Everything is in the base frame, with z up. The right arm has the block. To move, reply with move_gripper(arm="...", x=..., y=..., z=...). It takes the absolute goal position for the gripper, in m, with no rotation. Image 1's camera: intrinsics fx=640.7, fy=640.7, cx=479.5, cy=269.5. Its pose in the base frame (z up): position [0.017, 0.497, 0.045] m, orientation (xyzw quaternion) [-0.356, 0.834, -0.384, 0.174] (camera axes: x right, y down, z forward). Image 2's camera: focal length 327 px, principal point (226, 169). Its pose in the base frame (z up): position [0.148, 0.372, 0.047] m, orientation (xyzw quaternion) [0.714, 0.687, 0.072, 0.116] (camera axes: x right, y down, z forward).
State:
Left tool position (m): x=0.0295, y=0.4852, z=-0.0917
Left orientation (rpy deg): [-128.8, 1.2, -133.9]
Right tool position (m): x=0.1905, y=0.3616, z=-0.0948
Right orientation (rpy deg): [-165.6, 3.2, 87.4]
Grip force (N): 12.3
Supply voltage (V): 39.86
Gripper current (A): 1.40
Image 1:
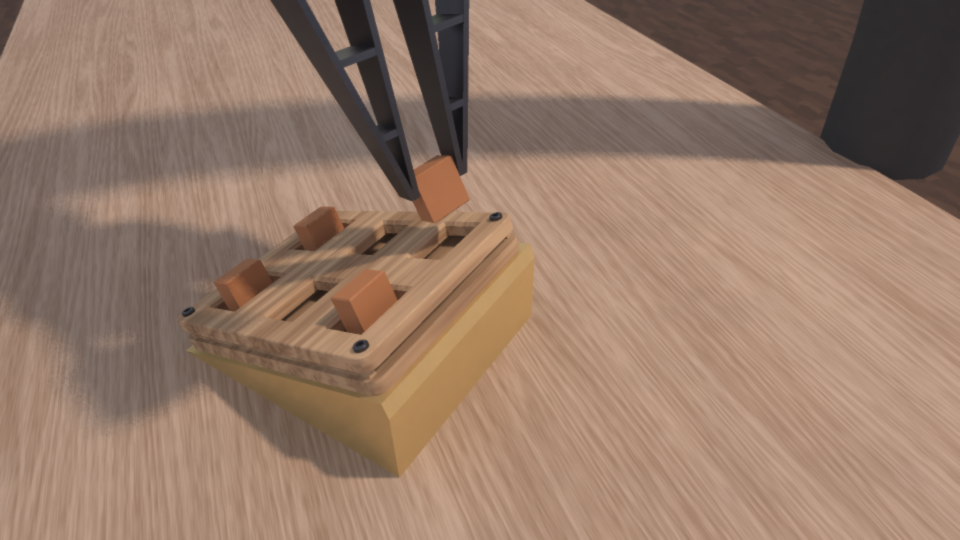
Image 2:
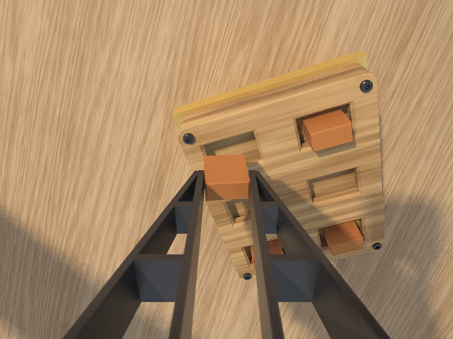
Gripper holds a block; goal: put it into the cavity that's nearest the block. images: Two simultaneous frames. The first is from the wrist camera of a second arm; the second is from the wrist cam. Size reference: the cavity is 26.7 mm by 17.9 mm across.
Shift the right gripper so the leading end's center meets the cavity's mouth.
move_gripper(arm="right", x=0.1889, y=0.3658, z=-0.1065)

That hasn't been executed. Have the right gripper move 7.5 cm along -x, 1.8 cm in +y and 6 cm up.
move_gripper(arm="right", x=0.1155, y=0.3796, z=-0.0348)

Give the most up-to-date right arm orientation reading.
[-165.6, 3.2, 87.4]
